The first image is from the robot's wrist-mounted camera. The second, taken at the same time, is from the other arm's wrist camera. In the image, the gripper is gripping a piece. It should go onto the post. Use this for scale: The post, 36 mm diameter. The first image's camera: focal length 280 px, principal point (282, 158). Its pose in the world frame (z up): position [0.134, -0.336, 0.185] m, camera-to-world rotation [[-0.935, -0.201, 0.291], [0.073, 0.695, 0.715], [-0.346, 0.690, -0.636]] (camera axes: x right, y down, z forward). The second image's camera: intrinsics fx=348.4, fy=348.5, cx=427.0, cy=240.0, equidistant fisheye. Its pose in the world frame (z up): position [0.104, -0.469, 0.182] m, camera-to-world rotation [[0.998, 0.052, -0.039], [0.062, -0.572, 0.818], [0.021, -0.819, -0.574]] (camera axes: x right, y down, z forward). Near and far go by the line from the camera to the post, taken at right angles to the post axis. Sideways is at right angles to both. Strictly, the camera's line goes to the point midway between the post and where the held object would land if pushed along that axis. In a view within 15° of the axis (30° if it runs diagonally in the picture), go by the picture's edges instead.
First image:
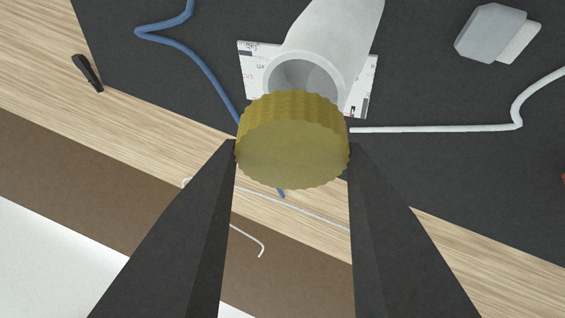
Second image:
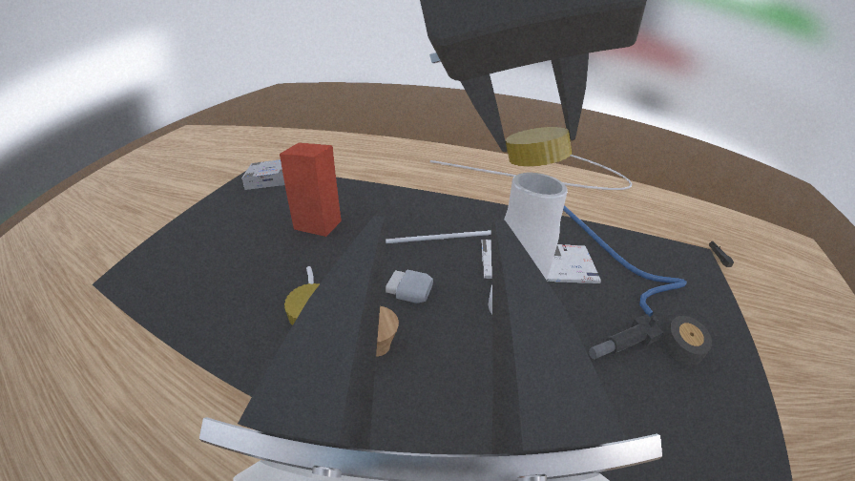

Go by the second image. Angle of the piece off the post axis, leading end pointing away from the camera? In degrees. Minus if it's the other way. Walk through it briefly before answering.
Leading end at (540, 155)
10 mm back along its center line: (537, 140)
If it were straight, that would be at (542, 140)
The difference has a component of 0.1 px away from the camera
At about 0.46 px/mm, that's 0.1 / 0.46 = 0.2 mm
Its tail end leans asin(0.2 / 10) = 1° that way, so its leading end points toward the camera
So: -1
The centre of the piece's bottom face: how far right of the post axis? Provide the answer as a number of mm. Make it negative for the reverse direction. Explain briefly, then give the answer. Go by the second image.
Leading end at (540, 155), post at (540, 183)
Gap along the axis ≈ 16.5 mm
Pushed straight on, it lands at (536, 179)
Its miss has a component of 4.6 px left
Scale that way ≈ 1.55 px/mm
Offset = 4.6 / 1.55 = 3.0 mm
So: -3.0
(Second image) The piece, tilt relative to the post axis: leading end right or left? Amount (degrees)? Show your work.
Leading end at (540, 155)
10 mm back along its center line: (537, 140)
If it were straight, that would be at (542, 140)
The difference has a component of 5.1 px left
At about 1.61 px/mm, that's 5.1 / 1.61 = 3.2 mm
Its tail end leans asin(3.2 / 10) = 19° that way, so its leading end points right
So: Right, 19 deg
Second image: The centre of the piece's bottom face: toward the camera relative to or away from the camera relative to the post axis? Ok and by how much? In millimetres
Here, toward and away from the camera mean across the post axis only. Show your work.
The second image: leading end at (540, 155), post at (540, 183)
The first image: leading end at (292, 131), post at (301, 93)
Let g be the gap along the axis, d the offset away from the second image's camera, and s the offset to the right in the second image
s ≈ -3.0 mm
In the second image it looks 17.2 mm out along the axis: 0.92 g + 0.4 d = 17.2
In the first image it looks 13.8 mm out along the axis: 0.6 g + 0.79 d + 0.13 s = 13.8
Solving: g = 16.3 mm, d = 5.6 mm
So: Away, 5.6 mm
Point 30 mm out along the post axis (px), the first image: (274, 142)
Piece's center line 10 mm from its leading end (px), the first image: (291, 152)
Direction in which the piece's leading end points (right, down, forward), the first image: [0.04, -0.79, 0.61]
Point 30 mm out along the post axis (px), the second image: (548, 138)
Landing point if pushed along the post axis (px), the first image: (305, 106)
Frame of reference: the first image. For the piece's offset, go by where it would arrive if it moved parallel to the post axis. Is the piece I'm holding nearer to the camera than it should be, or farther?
It's farther than it should be.
